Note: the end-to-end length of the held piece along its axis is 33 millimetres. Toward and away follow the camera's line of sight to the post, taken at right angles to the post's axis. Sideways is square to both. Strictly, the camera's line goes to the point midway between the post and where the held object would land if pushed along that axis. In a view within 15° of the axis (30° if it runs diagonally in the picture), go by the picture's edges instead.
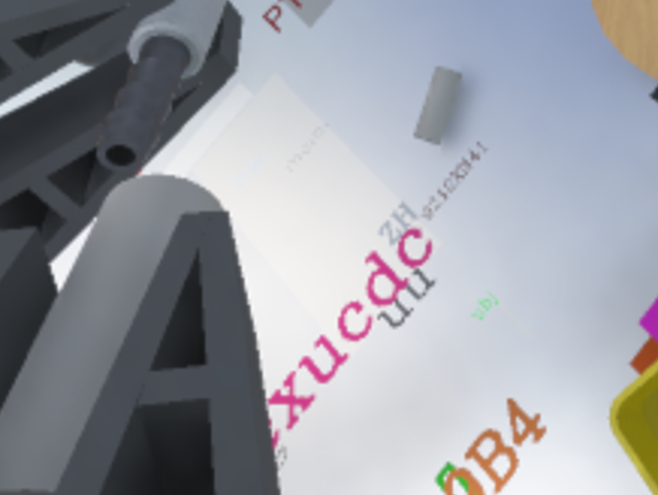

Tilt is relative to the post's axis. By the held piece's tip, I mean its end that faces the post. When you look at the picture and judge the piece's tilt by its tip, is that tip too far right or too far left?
The tip is too far right.
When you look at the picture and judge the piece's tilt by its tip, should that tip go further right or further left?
The tip should go further left.
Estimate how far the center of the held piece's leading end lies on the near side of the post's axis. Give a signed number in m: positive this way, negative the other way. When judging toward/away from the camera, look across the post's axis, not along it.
0.004
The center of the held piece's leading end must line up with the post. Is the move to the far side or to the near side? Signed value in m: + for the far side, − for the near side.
0.004
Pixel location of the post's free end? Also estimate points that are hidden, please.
(120, 155)
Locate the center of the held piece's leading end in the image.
(166, 215)
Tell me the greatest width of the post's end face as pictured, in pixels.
48 px
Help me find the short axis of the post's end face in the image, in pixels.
33 px
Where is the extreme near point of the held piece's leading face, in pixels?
(183, 175)
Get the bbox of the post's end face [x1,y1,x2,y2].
[96, 138, 144, 172]
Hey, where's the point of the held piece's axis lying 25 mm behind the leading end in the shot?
(77, 437)
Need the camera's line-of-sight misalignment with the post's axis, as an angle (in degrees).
44 degrees
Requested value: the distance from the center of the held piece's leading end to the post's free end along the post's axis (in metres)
0.011 m
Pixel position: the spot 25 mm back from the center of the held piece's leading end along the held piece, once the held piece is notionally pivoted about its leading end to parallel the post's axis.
(89, 436)
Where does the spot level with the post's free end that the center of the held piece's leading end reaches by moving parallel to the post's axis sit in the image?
(191, 145)
